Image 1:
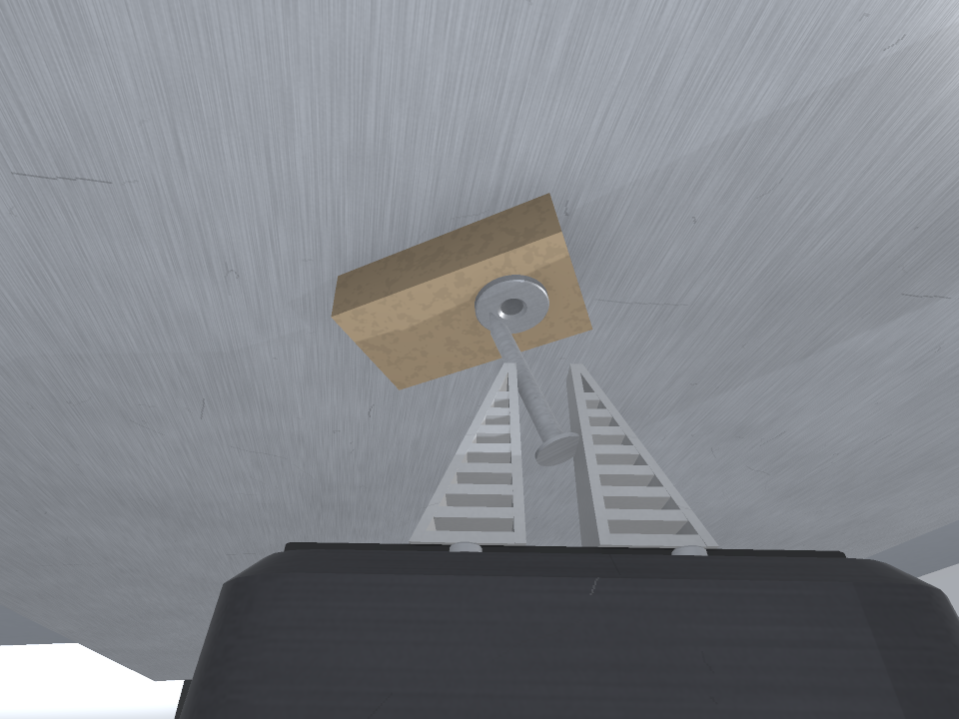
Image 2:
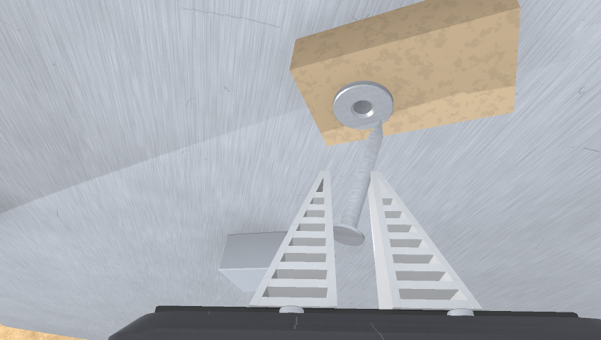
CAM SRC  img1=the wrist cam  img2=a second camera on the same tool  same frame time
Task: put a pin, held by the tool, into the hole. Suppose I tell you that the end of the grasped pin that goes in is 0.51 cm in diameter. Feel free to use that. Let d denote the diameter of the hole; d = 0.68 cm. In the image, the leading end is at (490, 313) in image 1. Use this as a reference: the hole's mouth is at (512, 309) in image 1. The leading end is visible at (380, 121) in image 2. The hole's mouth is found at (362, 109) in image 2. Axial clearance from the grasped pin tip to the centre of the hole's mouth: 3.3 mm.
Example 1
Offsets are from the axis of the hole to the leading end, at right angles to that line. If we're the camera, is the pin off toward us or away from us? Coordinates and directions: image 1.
toward us
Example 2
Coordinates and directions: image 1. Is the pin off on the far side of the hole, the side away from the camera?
No
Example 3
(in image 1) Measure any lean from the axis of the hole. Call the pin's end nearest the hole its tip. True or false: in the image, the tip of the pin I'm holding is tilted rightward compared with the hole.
False
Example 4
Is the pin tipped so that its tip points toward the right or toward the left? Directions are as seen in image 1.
Its tip points toward the left.
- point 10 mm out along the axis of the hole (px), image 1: (516, 334)
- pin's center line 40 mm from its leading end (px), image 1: (545, 422)
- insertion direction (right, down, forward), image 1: [-0.08, -0.77, 0.63]
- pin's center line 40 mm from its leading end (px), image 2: (352, 212)
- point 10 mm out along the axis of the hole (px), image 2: (362, 128)
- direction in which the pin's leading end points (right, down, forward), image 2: [0.34, -0.78, 0.54]
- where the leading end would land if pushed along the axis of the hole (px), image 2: (380, 115)
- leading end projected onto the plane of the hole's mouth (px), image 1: (489, 305)
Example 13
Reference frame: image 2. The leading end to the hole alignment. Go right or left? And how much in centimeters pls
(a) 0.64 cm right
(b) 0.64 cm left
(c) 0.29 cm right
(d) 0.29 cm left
b
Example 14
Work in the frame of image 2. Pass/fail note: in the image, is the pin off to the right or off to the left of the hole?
Off to the right
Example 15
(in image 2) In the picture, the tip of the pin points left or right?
right
